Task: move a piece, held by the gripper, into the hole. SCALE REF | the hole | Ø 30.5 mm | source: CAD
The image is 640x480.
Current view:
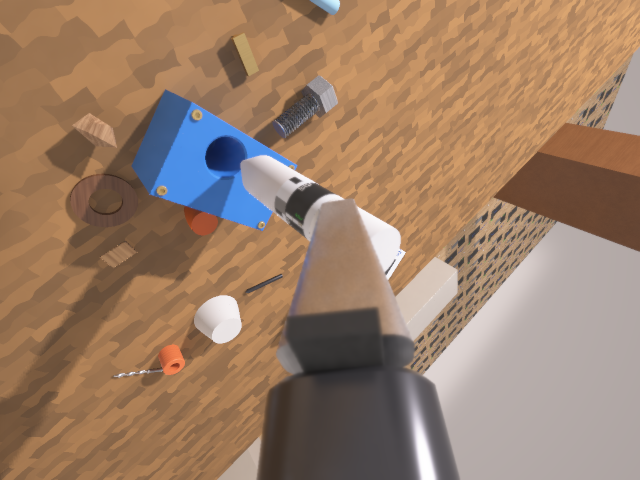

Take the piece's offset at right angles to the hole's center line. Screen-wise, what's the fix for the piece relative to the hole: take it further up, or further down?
Take it further up on the screen.

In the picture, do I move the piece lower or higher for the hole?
Move it higher in the picture.

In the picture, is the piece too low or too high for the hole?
It's too low in the picture.

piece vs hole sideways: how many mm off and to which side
10.2 mm, right
